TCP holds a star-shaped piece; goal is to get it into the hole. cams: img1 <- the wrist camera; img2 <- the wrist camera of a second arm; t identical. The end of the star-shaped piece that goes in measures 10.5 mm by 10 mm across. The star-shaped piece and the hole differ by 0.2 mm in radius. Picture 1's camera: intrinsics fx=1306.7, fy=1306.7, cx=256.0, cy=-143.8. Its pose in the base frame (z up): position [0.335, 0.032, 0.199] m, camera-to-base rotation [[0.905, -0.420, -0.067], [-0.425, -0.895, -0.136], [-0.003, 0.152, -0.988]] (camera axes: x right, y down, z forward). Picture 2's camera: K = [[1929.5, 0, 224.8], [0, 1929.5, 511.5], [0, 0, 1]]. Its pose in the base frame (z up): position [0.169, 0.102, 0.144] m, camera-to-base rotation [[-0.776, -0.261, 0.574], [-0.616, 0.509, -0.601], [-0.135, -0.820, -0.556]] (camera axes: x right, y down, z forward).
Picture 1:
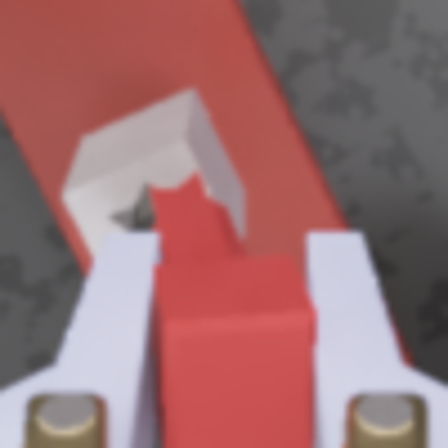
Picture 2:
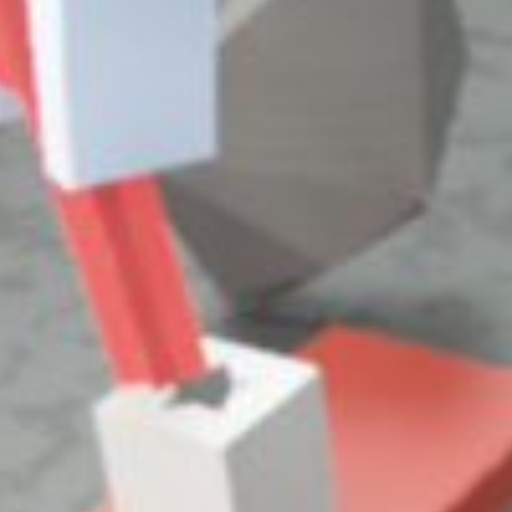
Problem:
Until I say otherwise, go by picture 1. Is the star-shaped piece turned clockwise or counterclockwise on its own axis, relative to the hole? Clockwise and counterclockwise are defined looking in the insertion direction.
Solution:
Clockwise
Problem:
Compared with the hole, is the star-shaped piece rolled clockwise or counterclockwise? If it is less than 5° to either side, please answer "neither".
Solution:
Clockwise
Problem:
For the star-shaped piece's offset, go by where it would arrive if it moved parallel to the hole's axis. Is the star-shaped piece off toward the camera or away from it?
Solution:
toward
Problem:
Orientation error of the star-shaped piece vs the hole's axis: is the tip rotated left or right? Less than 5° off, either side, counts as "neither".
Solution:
Left
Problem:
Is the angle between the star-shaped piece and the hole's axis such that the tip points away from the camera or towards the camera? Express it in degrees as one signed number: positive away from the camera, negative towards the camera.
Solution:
6
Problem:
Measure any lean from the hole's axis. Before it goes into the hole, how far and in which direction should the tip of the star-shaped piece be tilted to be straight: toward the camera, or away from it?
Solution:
6° toward the camera
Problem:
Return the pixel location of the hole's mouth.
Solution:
(152, 224)
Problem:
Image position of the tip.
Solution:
(184, 209)
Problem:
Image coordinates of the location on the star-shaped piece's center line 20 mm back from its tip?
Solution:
(203, 270)
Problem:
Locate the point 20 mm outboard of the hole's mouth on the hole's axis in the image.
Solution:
(138, 300)
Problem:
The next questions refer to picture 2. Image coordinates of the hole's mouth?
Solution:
(206, 388)
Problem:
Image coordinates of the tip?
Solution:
(167, 371)
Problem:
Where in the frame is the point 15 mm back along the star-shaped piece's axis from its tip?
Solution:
(126, 243)
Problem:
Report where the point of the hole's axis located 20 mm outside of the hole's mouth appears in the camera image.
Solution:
(178, 218)
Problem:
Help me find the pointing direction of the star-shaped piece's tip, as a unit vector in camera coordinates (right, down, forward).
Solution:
[0.27, 0.86, 0.44]
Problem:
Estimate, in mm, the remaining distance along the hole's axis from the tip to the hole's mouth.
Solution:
1.1 mm
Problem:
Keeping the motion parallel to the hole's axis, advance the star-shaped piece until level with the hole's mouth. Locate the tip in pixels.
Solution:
(169, 380)
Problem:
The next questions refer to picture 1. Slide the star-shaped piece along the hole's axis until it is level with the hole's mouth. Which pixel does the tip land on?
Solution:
(185, 206)
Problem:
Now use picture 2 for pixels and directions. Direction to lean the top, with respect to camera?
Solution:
Toward the camera.
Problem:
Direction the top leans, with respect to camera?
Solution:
Away from the camera.
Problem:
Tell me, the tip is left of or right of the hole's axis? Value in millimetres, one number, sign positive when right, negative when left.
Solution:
-3.8
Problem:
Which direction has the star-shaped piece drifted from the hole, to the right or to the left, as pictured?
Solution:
It has drifted to the left.
